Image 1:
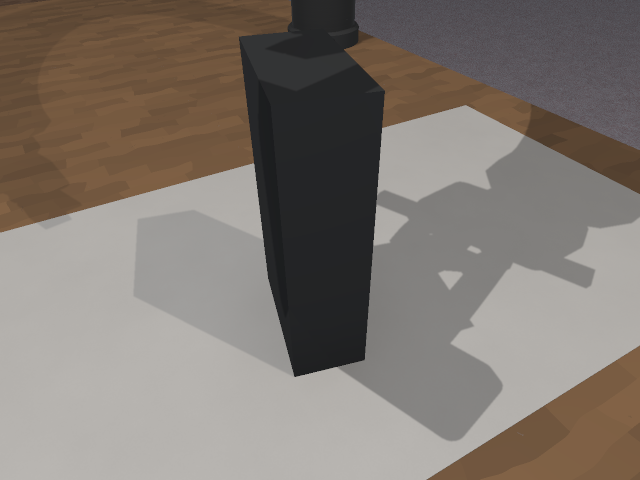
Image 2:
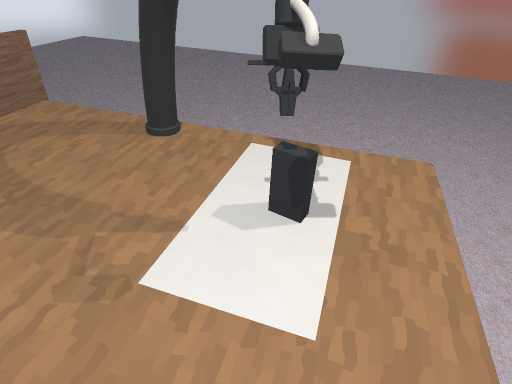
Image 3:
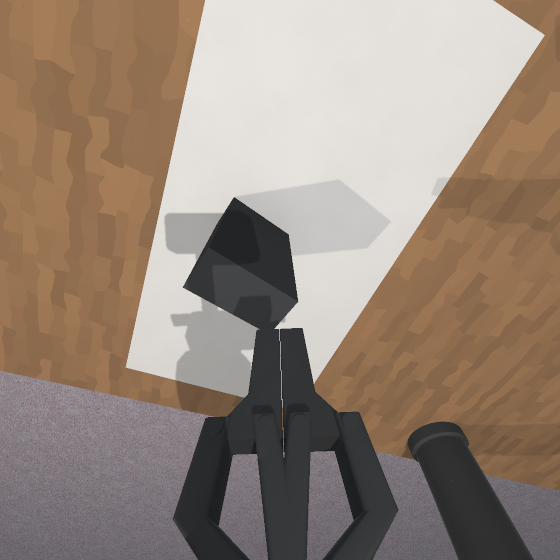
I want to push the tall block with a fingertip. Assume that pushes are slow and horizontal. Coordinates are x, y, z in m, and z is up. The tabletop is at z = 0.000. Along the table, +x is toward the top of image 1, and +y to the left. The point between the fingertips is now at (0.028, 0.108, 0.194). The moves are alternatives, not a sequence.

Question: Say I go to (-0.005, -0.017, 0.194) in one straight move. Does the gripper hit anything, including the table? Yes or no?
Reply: No

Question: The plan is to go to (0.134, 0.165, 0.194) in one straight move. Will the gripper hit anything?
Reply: No.

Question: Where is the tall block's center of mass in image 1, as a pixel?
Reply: (307, 214)

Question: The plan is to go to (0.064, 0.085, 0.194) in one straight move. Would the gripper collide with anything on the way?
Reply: No
